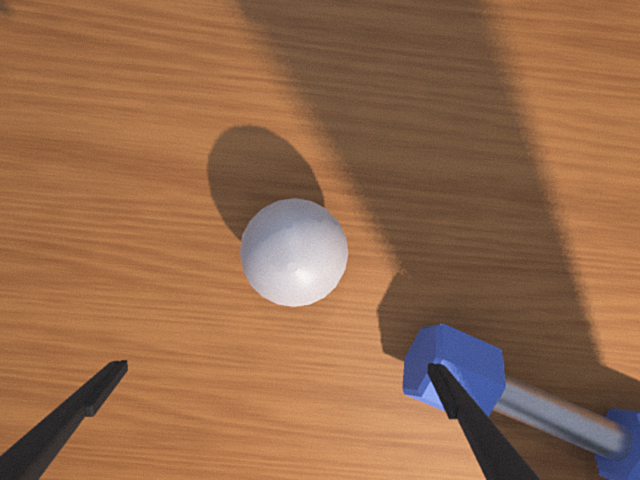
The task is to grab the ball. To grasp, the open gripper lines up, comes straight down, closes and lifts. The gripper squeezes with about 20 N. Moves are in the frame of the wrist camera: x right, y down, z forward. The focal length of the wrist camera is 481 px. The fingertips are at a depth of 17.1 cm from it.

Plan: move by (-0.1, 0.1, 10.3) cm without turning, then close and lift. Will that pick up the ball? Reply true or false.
false
